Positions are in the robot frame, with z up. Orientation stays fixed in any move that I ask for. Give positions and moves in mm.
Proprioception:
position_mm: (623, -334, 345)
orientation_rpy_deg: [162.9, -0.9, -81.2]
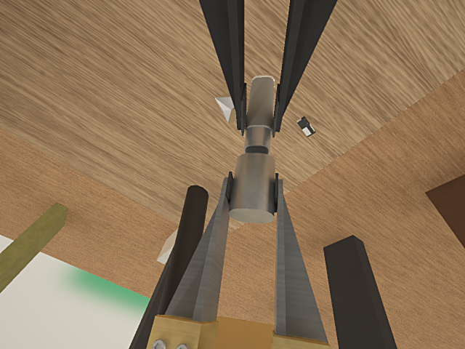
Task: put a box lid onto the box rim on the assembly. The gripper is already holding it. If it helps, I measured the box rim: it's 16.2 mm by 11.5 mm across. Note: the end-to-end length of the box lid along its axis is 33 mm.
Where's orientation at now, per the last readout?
[162.9, -0.9, -81.2]
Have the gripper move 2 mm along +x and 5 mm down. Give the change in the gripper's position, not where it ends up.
(2, 0, -5)
